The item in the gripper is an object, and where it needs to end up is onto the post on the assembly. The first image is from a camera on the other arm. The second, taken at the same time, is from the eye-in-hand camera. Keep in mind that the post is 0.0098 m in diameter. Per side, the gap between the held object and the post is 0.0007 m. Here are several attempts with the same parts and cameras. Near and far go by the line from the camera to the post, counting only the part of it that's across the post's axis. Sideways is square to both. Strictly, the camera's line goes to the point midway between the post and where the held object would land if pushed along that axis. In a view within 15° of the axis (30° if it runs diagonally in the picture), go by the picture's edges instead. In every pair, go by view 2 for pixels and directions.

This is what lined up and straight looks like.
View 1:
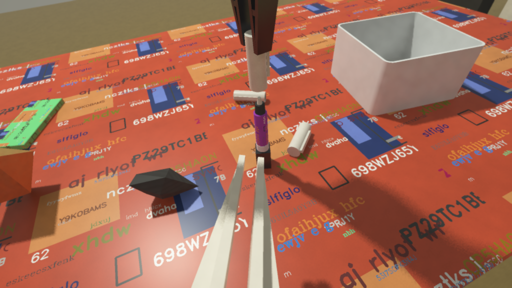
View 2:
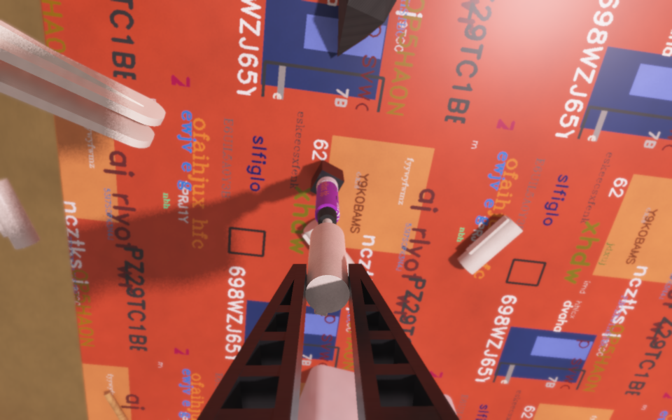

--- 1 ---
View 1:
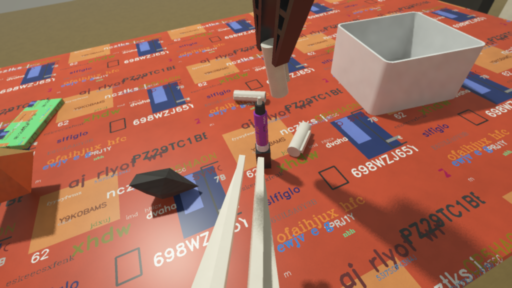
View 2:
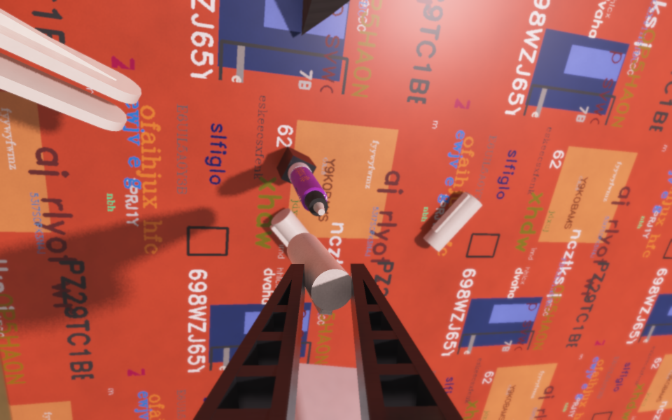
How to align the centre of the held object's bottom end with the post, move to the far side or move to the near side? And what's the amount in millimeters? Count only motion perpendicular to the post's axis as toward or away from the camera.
11.1 mm to the near side
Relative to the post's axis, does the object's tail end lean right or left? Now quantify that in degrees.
6 degrees right
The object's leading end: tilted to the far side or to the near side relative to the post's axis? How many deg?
6 degrees to the far side
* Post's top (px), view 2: (321, 212)
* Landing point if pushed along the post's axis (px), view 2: (302, 246)

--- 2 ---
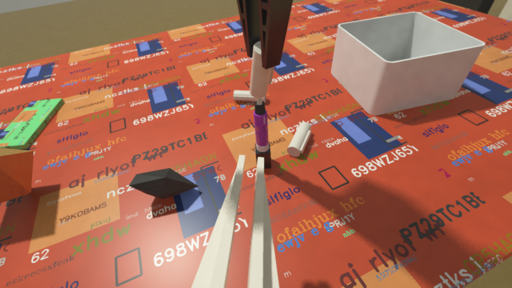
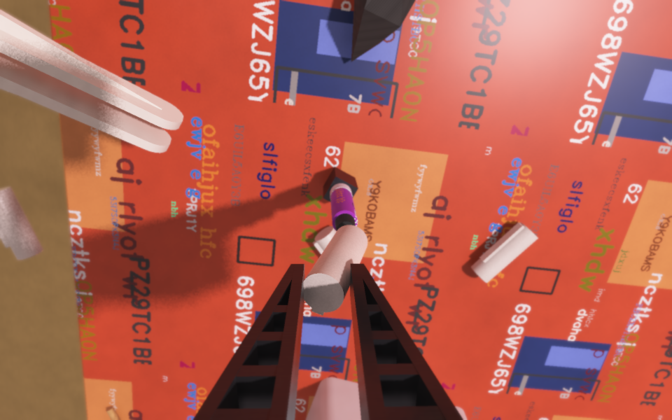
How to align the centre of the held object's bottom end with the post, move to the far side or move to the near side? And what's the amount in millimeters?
0.5 mm to the near side
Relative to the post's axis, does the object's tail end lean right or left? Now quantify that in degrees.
16 degrees left
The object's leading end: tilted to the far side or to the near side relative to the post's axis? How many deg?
3 degrees to the far side
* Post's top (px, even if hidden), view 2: (346, 235)
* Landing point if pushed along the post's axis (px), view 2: (350, 236)
